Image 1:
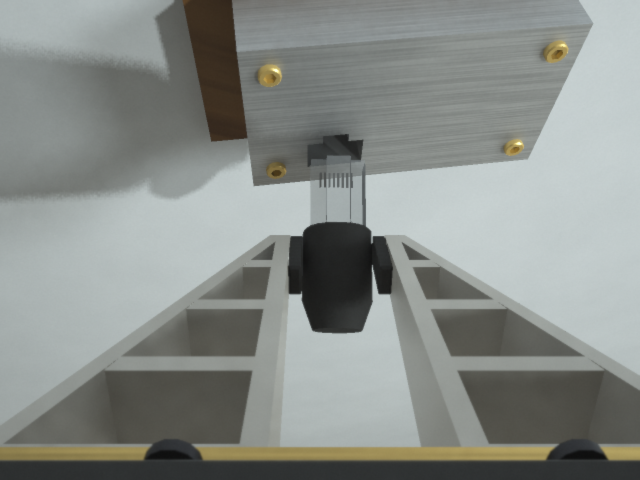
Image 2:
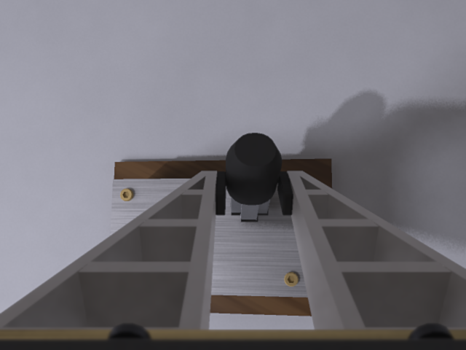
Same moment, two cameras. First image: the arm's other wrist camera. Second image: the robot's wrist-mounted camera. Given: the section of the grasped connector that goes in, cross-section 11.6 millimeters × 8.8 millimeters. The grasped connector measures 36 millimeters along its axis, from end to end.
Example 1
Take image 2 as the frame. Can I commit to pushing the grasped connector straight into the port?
Not yet. Swing the grasped connector's tail end 8° left and 18° down in the image, pivoting on its tip. Then slide it straight in.
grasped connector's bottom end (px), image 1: x=337, y=165
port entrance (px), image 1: x=335, y=153
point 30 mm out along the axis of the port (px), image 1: x=358, y=268
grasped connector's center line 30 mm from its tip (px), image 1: x=337, y=300
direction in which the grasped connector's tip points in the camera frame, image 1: [0.01, -0.96, 0.27]
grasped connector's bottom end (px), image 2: x=248, y=203
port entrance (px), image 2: x=249, y=204
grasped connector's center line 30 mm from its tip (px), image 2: x=253, y=160
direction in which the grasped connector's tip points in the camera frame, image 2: [-0.01, 0.43, 0.90]
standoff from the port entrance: 3 mm
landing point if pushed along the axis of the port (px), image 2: x=249, y=204
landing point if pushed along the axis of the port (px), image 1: x=334, y=153
